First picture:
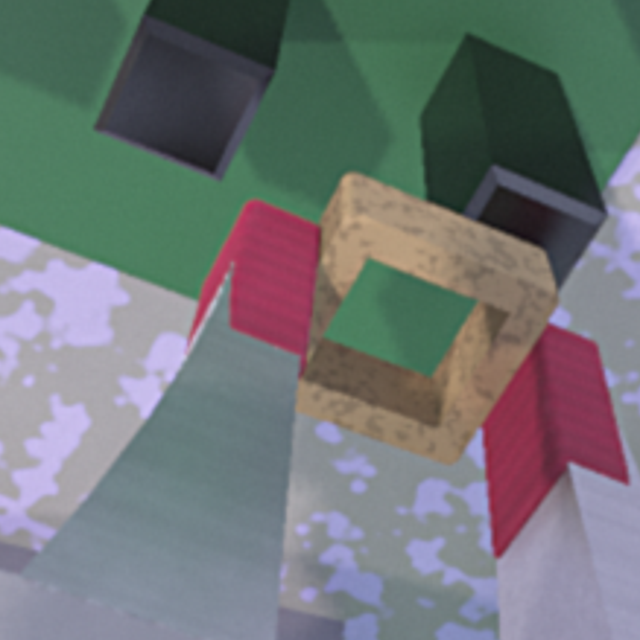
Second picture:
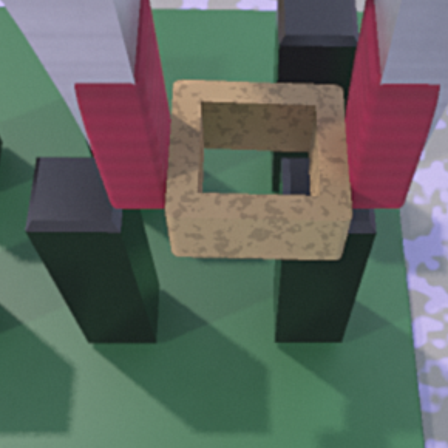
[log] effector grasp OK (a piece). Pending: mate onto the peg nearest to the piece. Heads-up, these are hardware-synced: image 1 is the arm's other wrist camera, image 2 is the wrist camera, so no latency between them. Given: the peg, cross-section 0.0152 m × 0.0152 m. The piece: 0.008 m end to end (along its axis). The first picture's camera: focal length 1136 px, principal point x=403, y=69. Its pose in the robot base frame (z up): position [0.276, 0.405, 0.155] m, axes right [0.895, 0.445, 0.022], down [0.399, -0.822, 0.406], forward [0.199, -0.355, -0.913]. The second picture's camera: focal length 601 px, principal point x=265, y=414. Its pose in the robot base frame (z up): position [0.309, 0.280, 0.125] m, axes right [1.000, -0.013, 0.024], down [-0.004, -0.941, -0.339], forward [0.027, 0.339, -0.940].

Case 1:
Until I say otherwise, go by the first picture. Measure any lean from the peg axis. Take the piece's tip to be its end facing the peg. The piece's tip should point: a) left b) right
b
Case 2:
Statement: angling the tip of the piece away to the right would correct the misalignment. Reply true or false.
true
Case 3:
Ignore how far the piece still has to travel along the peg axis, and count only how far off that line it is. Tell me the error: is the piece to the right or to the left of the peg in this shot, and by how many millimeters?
To the left, 14.0 millimeters
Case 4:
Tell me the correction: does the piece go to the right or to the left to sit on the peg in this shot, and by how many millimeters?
To the right, 14.0 millimeters
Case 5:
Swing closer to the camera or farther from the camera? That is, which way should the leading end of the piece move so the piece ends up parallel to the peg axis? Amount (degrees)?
1° closer
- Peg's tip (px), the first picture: x=520, y=247
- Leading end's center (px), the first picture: x=399, y=298
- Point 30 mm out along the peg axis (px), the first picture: x=559, y=429
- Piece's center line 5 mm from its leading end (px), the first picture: x=402, y=325
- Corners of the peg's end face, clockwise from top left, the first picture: x=498, y=183, x=596, y=225, x=541, y=308, x=445, y=269
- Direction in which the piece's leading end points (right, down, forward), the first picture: [-0.06, -0.39, 0.92]
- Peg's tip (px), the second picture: x=329, y=189
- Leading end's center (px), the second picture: x=256, y=191
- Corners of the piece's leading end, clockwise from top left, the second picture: x=179, y=128, x=333, y=133, x=341, y=261, x=171, y=257
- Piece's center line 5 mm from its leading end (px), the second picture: x=258, y=166
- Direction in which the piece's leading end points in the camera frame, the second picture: [-0.05, 0.37, 0.93]
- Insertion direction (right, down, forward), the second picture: [-0.02, 0.34, 0.94]
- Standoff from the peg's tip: 8.0 mm
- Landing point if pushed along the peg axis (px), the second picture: x=256, y=226
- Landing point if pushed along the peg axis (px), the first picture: x=398, y=257
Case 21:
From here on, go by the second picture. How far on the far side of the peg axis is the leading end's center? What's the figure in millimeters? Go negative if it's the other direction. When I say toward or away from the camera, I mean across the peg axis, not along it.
-8.5
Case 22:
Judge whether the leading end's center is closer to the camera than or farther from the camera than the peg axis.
Closer
